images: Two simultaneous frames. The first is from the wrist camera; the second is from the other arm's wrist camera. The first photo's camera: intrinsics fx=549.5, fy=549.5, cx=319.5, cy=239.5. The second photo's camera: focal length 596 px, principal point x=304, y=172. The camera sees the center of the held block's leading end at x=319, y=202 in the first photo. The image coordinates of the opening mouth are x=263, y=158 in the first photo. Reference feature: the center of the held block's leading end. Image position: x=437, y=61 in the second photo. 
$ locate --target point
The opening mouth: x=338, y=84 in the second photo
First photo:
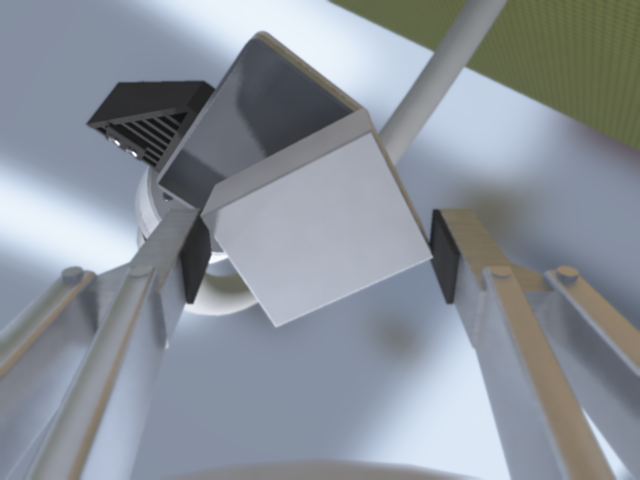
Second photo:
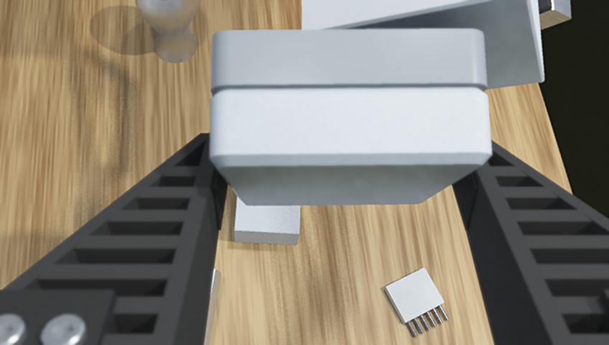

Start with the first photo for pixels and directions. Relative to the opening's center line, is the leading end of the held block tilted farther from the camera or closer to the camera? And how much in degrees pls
0 deg
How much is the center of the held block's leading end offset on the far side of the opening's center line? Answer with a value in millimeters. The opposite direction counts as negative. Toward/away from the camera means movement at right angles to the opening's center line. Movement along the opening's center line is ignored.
10.6
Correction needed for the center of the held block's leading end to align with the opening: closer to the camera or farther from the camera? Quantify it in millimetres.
Closer, 10.6 mm
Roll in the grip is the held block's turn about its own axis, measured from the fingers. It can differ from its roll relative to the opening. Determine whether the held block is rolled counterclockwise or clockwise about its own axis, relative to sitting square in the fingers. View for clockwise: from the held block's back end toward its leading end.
Counterclockwise
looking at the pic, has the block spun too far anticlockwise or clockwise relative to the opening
clockwise
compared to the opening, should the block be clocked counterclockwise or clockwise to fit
counterclockwise
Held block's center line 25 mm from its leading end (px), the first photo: x=319, y=235
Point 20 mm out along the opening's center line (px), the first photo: x=257, y=179
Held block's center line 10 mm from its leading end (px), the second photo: x=435, y=20
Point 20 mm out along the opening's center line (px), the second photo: x=336, y=1
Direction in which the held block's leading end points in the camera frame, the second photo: [0.01, 0.98, -0.18]
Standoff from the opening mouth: 5.4 mm
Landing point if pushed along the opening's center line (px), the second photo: x=438, y=84
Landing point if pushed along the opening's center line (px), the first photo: x=319, y=196
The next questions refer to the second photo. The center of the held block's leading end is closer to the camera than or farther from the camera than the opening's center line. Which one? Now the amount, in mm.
Farther, 4.2 mm
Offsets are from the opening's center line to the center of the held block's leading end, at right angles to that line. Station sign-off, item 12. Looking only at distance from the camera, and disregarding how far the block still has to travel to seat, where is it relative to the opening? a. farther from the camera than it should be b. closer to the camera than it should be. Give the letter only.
a
